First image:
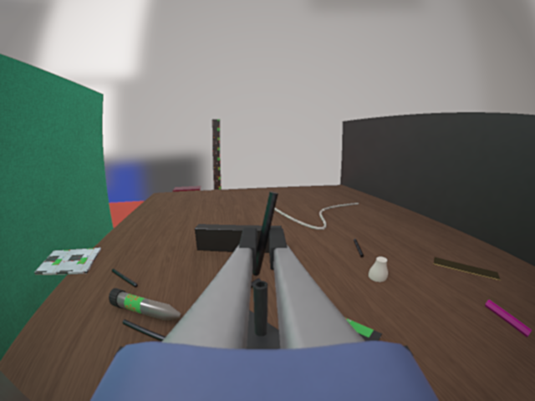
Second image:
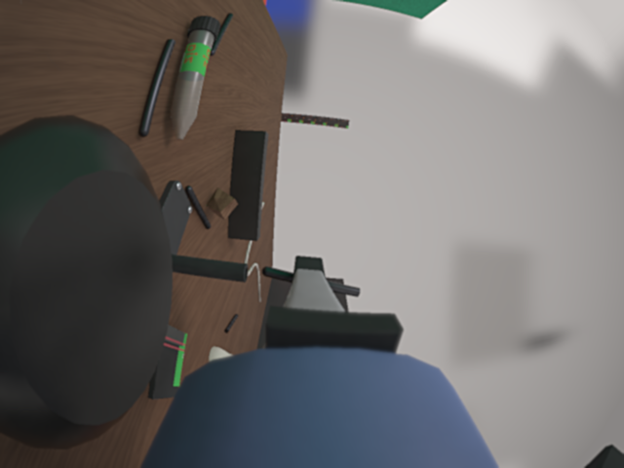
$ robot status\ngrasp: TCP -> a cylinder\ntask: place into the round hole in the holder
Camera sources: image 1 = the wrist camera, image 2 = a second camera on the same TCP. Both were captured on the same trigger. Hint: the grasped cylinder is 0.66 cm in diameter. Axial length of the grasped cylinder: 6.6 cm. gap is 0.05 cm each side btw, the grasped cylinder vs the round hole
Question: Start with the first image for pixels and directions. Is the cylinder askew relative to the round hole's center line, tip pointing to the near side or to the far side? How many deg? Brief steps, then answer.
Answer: If it were straight, the cylinder would be seen about 56° from end-on
It's seen about 64° from end-on
Its rear end leans 64 - 56 = 8° to the far side, so its tip points to the near side
Final answer: 8° to the near side
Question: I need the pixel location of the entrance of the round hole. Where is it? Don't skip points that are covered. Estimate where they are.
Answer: (260, 284)
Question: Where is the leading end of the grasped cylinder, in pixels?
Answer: (255, 275)
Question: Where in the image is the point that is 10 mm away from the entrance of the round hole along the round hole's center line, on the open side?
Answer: (260, 274)
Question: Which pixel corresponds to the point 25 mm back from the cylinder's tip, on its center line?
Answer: (261, 246)
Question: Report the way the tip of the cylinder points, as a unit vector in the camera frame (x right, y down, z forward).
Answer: [-0.21, 0.97, 0.11]
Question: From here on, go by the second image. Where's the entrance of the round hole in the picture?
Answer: (246, 273)
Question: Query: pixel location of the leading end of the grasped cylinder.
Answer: (261, 270)
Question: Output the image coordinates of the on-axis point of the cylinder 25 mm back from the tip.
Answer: (300, 279)
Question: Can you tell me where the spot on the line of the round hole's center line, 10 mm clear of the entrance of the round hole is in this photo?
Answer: (261, 274)
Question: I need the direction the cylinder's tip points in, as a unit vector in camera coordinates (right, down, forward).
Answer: [-0.94, -0.26, -0.21]
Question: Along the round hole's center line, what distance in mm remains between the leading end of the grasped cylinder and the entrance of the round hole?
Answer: 10.1 mm
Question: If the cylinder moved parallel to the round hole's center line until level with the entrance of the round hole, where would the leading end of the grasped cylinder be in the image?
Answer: (245, 268)
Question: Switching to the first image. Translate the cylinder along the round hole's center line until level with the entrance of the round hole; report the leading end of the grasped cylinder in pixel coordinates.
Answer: (255, 285)
